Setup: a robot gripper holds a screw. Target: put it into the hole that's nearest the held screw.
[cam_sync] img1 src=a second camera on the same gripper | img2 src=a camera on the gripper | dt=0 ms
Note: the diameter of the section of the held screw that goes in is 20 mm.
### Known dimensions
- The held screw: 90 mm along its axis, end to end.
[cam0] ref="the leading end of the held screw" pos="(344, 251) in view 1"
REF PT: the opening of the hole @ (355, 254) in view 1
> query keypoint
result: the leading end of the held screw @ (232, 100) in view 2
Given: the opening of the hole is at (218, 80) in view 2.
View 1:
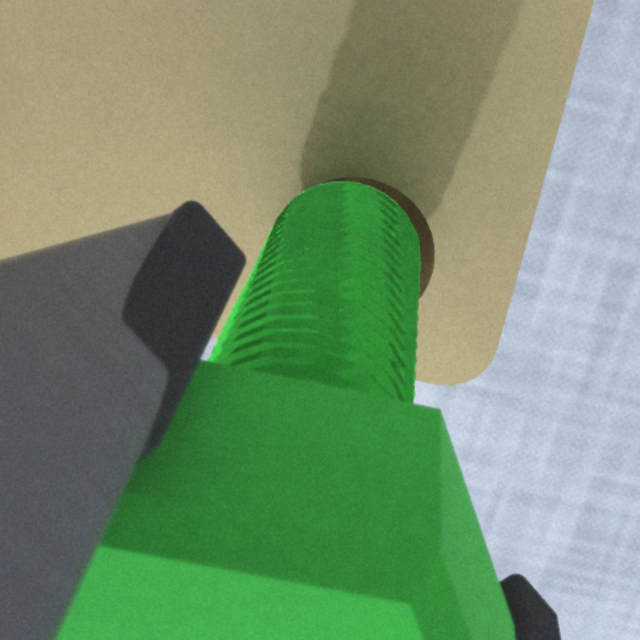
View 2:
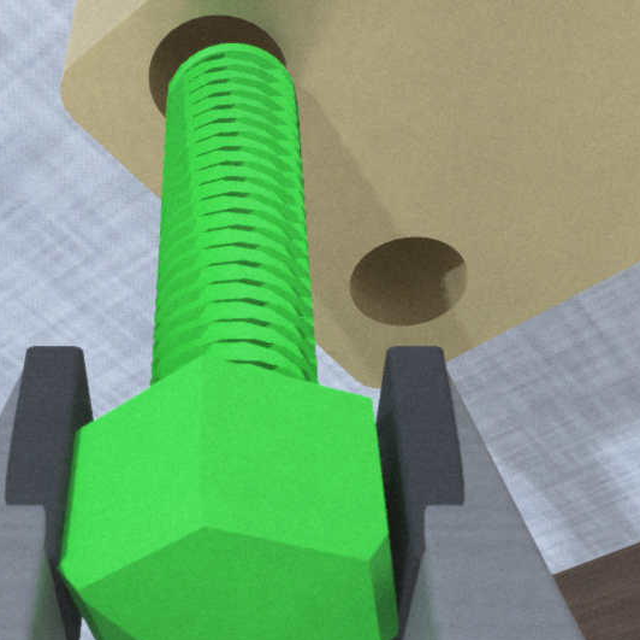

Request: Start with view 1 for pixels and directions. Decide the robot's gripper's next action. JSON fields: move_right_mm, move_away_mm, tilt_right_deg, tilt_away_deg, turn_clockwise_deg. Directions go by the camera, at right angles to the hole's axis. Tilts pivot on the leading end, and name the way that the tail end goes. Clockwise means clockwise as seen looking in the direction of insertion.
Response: {"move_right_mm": 1.4, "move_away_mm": 1.7, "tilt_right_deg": 0, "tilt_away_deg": 0, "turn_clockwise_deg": 0}
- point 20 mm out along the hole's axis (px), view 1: (343, 309)
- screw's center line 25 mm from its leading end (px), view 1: (326, 325)
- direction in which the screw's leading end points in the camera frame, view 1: [-0.02, -0.36, 0.93]
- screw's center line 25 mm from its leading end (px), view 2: (233, 203)
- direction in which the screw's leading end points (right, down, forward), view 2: [0.00, -0.76, 0.65]
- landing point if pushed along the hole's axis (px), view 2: (232, 83)
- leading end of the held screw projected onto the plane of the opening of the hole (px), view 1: (347, 240)
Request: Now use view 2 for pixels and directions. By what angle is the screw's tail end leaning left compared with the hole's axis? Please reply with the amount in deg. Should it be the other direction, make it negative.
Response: 0
